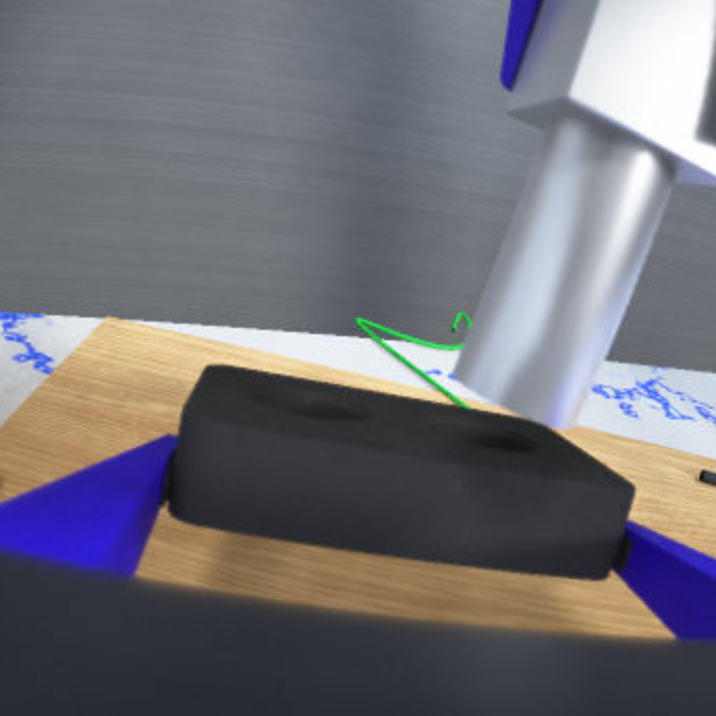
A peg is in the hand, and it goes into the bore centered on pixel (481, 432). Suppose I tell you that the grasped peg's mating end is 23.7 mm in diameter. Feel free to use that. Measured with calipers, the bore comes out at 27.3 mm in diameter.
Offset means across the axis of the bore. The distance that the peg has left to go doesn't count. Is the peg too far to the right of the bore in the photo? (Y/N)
Y

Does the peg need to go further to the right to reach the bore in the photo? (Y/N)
N

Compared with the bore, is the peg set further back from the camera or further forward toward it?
Further forward

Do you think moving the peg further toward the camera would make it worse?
Yes

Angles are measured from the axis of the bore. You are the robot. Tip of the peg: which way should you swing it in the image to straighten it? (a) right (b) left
a

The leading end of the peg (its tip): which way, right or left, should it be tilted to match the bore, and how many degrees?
Right, 10°

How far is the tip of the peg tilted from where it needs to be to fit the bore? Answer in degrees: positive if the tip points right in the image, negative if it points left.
-10°

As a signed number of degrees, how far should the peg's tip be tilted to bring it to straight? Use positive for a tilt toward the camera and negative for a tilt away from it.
+3°
